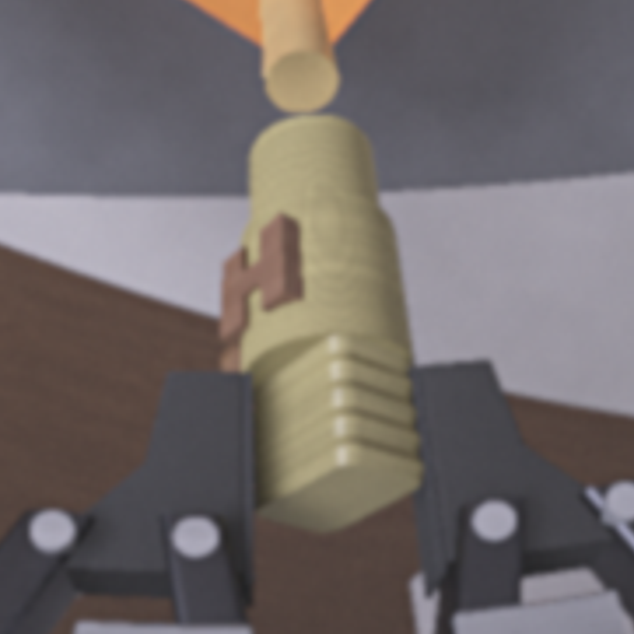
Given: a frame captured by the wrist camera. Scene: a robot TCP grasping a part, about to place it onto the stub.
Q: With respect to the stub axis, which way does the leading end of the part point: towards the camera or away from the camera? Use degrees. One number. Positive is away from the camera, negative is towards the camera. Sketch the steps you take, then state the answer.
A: If it were straight, the part would be seen about 35° from end-on
It's seen about 45° from end-on
Its tail end leans 45 - 35 = 10° away from the camera, so its leading end points towards the camera
So: -10
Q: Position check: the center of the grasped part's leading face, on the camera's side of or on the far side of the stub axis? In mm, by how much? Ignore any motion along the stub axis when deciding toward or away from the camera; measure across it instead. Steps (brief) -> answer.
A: Leading end at (311, 158), stub at (301, 82)
Gap along the axis ≈ 18.0 mm
Pushed straight on, it lands at (304, 100)
Its miss has a component of 18.1 px away from the camera
Scale that way ≈ 4.98 px/mm
Offset = 18.1 / 4.98 = 3.6 mm
So: far side, 3.6 mm
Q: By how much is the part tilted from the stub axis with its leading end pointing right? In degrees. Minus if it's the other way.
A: 2
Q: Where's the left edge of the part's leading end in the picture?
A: (250, 164)
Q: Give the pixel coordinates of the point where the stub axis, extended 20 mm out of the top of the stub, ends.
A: (310, 146)
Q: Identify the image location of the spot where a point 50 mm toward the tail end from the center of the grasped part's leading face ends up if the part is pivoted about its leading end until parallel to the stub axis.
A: (340, 397)
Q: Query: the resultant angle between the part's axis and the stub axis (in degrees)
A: 11 degrees
